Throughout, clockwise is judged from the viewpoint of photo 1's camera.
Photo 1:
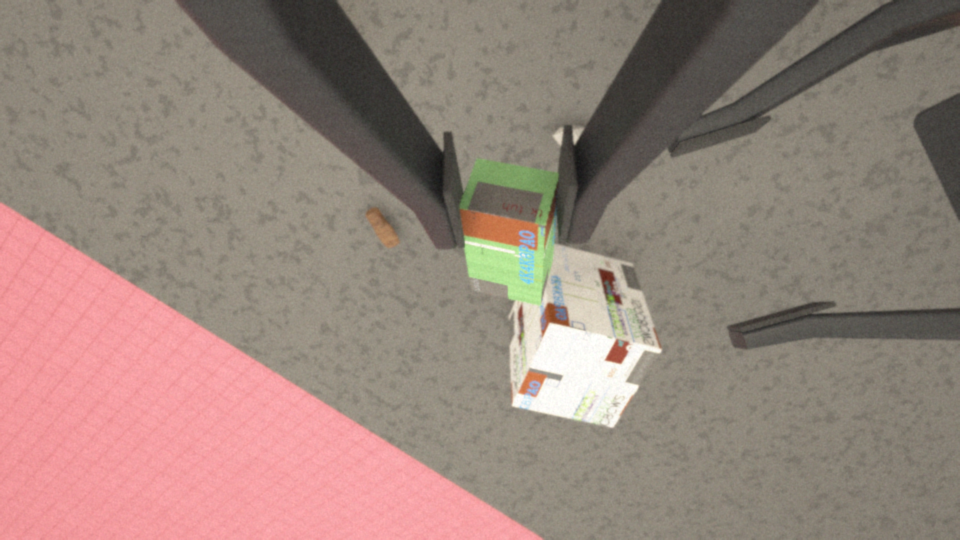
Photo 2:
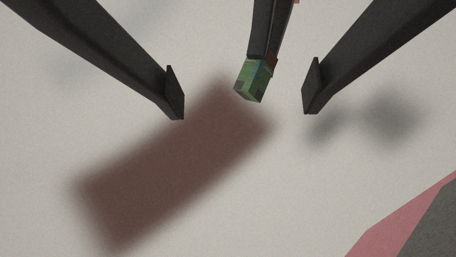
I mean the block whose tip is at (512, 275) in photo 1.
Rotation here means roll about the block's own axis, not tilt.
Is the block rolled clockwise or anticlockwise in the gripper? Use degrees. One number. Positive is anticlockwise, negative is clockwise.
-17
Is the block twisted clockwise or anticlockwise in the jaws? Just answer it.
Clockwise
